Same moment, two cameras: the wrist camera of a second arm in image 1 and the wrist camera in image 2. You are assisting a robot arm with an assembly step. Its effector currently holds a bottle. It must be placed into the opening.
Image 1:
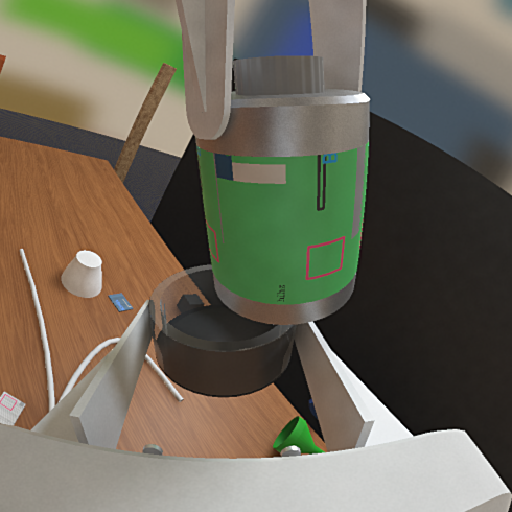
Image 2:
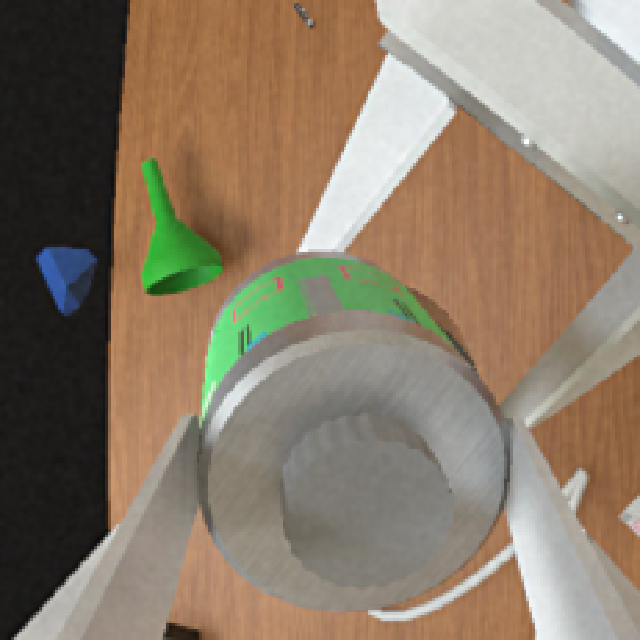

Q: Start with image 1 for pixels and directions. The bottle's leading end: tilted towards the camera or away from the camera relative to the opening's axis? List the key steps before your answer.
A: If it were straight, the bottle would be seen about 60° from end-on
It's seen about 54° from end-on
Its tail end leans 60 - 54 = 6° towards the camera, so its leading end points away from the camera
=> Away
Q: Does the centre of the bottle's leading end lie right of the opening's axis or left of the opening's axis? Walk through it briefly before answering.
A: Leading end at (284, 279), opening at (223, 299)
Gap along the axis ≈ 20.8 mm
Pushed straight in, it lands at (279, 316)
Its miss has a component of 57.2 px right
Scale that way ≈ 2.05 px/mm
Offset = 57.2 / 2.05 = 27.9 mm
=> Right
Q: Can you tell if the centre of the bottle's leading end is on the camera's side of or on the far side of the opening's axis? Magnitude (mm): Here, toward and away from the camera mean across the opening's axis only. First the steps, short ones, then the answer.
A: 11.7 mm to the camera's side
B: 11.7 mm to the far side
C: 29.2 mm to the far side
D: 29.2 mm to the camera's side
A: Image 1: leading end at (284, 279), opening at (223, 299)
Image 2: leading end at (319, 358), opening at (364, 421)
Let g be the gap along the axis, d the offset away from image 1's camera, and s the offset to the right in image 1
s ≈ 27.9 mm
In image 1 it looks 8.9 mm out along the axis: 0.82 g + 0.56 d - 0.06 s = 8.9
In image 2 it looks -11.9 mm across the axis (right is positive): -0.7 d - 0.72 s = -11.9
Solving: g = 20.9 mm, d = -11.7 mm
=> A
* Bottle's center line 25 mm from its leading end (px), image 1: (284, 228)
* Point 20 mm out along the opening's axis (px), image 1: (224, 264)
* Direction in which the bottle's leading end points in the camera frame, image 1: [0.09, 0.89, 0.46]
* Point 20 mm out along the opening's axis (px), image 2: (365, 448)
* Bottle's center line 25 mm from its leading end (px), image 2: (329, 390)
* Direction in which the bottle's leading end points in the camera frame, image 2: [-0.15, -0.18, 0.97]
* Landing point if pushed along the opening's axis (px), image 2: (322, 336)
